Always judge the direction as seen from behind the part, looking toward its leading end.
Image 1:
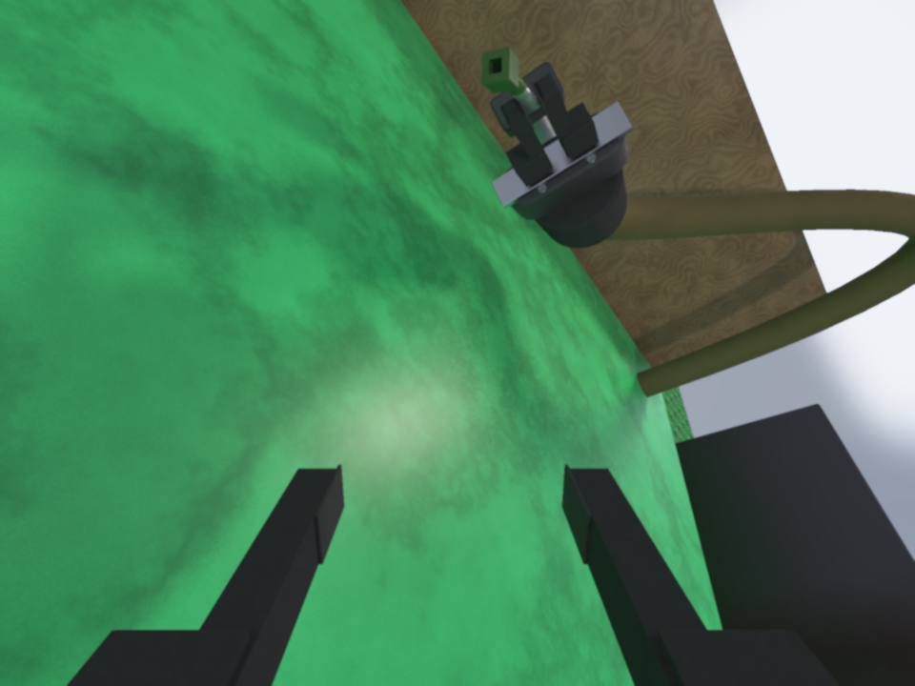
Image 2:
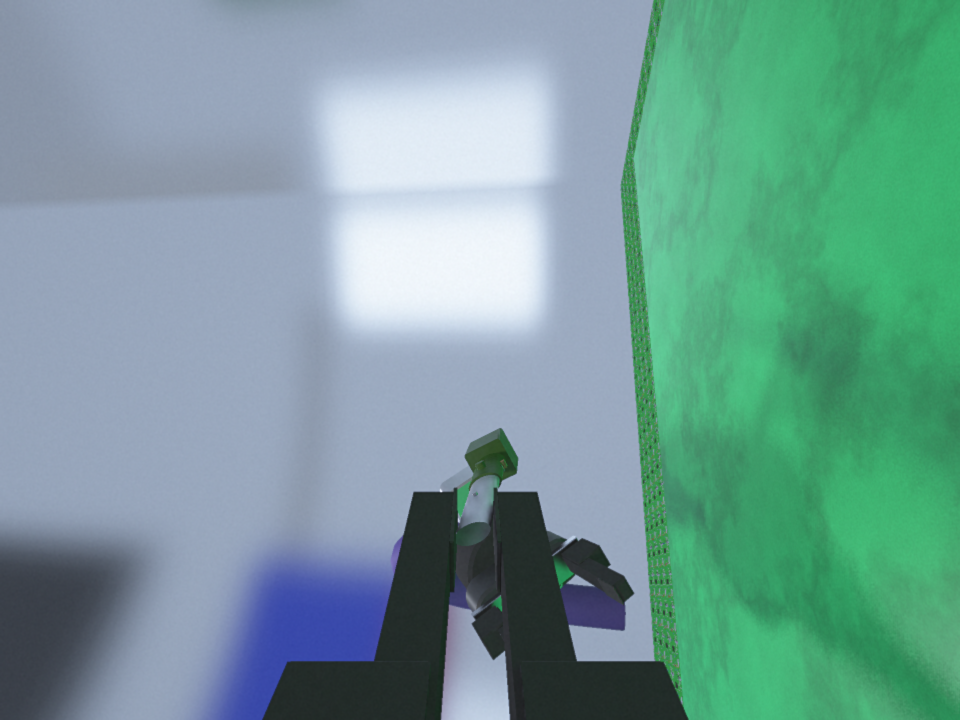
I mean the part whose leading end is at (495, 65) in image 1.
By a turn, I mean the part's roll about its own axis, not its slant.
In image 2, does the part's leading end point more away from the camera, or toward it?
away
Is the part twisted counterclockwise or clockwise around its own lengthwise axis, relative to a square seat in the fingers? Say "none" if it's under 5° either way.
counterclockwise
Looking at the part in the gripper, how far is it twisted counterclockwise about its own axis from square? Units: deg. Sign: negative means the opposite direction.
29
